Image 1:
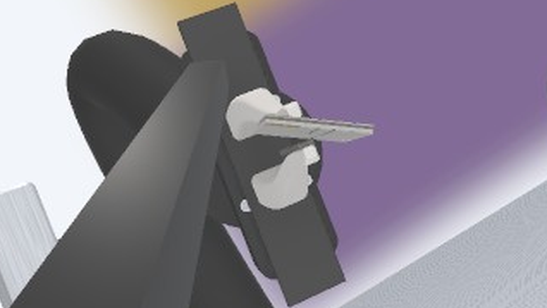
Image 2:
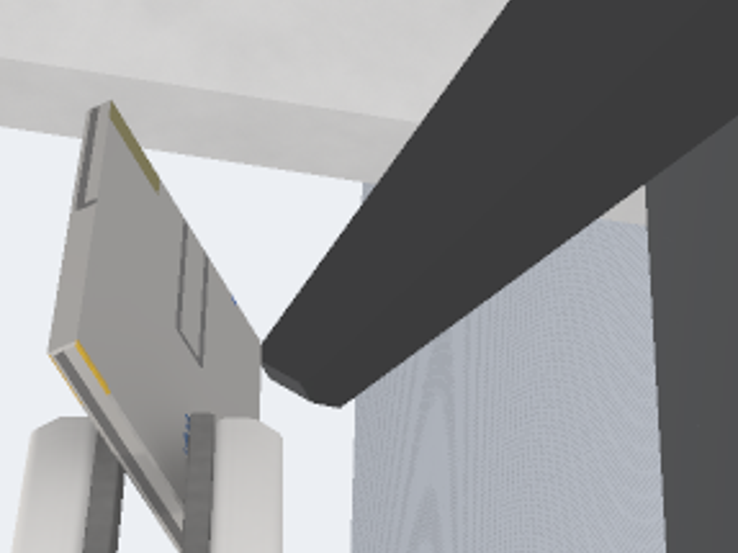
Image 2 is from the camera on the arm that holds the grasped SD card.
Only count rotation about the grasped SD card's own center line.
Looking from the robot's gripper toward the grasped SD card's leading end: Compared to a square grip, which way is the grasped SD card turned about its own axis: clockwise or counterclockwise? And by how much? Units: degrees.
counterclockwise, 27°
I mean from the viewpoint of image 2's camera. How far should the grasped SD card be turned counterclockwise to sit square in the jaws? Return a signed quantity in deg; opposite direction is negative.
-27
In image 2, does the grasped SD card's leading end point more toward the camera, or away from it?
away
